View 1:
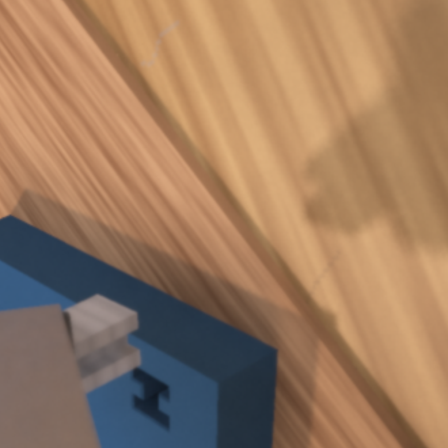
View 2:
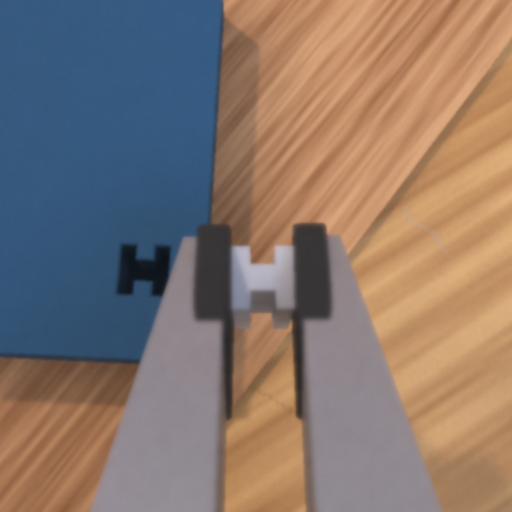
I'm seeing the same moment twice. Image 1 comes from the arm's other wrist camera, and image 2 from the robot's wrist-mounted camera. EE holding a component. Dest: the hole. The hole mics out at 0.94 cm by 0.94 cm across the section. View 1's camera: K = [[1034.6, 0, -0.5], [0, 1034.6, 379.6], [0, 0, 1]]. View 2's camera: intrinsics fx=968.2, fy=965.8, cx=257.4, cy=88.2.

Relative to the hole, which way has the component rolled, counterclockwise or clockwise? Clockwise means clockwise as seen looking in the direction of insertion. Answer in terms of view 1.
Counterclockwise
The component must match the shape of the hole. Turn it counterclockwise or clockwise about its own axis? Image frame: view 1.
Clockwise
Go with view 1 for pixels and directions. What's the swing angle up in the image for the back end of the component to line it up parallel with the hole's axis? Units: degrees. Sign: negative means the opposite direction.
0
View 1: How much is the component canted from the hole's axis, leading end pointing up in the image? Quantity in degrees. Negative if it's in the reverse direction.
0
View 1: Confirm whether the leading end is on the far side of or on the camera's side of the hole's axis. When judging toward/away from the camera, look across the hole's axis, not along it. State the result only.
Camera's side
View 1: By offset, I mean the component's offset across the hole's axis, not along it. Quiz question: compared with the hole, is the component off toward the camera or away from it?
Toward it
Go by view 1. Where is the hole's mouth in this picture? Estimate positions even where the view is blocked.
(149, 397)
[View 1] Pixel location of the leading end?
(119, 329)
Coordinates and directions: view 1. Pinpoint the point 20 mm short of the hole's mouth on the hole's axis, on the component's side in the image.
(62, 445)
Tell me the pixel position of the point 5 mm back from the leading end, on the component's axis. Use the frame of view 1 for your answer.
(94, 341)
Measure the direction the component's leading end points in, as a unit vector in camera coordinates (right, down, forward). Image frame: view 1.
[0.81, -0.40, 0.44]
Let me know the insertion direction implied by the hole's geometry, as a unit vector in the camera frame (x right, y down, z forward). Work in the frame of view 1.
[0.81, -0.40, 0.44]
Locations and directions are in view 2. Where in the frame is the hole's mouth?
(144, 270)
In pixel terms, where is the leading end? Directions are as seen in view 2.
(261, 302)
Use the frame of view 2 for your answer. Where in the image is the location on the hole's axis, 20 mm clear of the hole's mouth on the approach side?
(131, 251)
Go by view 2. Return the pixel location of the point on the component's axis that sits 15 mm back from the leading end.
(262, 290)
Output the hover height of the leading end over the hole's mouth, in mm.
11.8
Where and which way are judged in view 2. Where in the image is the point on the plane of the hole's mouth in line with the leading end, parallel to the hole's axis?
(260, 310)
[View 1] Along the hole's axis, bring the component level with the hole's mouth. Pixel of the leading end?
(174, 301)
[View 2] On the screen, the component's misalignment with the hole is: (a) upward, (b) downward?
(b) downward
